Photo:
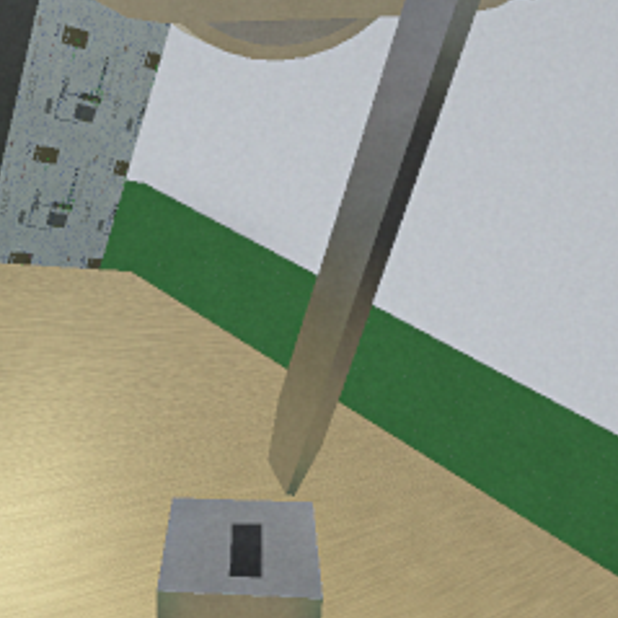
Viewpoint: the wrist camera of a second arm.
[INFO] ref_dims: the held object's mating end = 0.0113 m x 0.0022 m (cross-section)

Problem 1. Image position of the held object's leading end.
(280, 477)

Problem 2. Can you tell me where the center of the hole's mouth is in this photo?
(246, 549)

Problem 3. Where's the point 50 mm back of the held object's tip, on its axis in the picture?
(424, 47)

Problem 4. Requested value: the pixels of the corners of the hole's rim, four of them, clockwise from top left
(231, 523), (261, 524), (262, 577), (229, 576)

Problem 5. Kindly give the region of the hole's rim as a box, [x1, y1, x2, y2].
[229, 523, 262, 577]

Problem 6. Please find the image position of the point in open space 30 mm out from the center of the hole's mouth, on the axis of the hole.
(254, 333)

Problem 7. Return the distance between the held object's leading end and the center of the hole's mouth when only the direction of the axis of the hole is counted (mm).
10.9 mm

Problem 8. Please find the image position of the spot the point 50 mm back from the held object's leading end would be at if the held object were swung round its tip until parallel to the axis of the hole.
(305, 34)

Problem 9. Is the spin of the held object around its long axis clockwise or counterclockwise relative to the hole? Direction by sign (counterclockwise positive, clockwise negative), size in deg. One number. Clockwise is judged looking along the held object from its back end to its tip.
16

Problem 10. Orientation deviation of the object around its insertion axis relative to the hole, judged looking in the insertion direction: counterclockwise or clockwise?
counterclockwise

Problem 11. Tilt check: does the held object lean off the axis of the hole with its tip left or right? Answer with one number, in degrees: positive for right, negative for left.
-14

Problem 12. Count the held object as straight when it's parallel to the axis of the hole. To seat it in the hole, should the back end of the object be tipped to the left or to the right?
left
